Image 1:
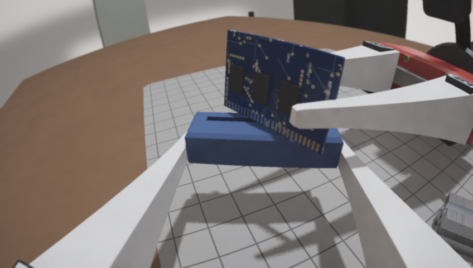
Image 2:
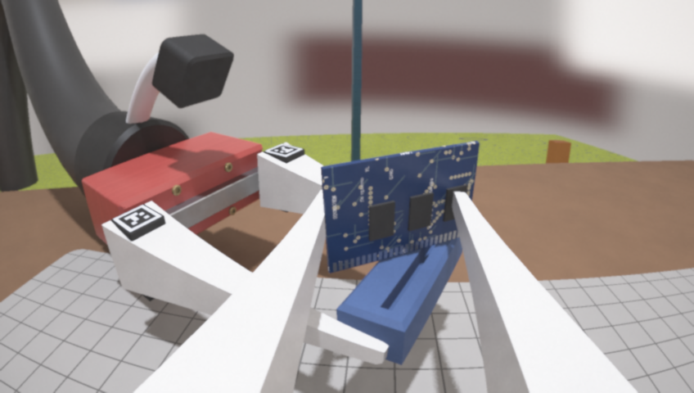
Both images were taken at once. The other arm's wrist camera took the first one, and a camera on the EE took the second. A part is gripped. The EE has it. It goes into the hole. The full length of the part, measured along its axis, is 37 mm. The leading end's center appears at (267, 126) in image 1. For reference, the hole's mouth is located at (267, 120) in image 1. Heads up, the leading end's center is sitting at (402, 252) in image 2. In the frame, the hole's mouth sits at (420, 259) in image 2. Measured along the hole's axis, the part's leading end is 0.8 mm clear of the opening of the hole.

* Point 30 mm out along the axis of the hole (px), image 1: (270, 56)
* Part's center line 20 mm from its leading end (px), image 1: (273, 82)
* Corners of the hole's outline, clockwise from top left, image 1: (207, 116), (326, 120), (328, 124), (206, 120)
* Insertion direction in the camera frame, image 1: [0.02, 0.85, 0.53]
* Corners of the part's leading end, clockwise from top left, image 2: (330, 270), (462, 234), (465, 236), (331, 273)
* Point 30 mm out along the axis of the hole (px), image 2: (425, 177)
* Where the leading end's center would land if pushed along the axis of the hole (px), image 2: (402, 254)
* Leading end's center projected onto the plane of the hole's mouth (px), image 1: (267, 128)
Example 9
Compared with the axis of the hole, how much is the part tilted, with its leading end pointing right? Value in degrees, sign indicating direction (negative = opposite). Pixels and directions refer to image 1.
-3.9
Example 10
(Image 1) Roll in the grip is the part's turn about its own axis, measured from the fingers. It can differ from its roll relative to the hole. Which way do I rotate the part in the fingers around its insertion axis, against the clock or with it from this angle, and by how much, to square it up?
With the clock, 25.7°
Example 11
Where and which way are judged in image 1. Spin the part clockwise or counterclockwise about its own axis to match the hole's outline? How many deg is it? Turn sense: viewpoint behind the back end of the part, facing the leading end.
Counterclockwise, 40.1 degrees
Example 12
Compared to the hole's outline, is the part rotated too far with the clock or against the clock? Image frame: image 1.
with
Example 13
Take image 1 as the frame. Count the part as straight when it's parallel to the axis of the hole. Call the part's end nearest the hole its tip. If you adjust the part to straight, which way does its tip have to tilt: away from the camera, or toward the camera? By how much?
Away from the camera, 3.0 degrees
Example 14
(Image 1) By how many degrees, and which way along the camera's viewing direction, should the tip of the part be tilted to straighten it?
3.0° away from the camera
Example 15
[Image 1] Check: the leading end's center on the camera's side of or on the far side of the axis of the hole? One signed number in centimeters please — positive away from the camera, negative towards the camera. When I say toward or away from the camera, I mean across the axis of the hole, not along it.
-0.7
